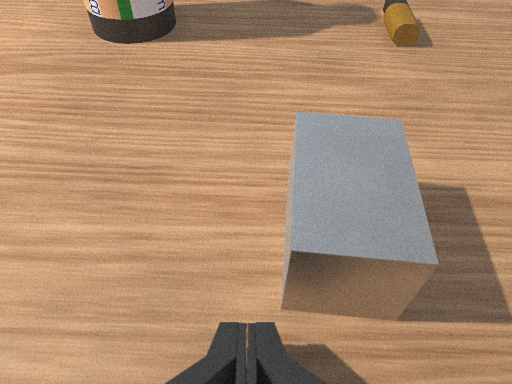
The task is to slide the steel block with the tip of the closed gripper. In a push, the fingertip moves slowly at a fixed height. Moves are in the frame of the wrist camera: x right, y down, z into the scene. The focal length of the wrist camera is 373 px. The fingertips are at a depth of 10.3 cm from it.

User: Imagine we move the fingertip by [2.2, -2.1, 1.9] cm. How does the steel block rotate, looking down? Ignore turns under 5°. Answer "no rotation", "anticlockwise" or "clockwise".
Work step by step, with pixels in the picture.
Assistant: The push goes from [246, 354] to [314, 263].
In the picture, it goes mostly up.
The center of mass is at [343, 211]. Projected to the push's height, it's at [338, 227].
The push's line passes through the center of mass.
Pushing up, through the center of mass, slides it with almost no turn.
Answer: no rotation
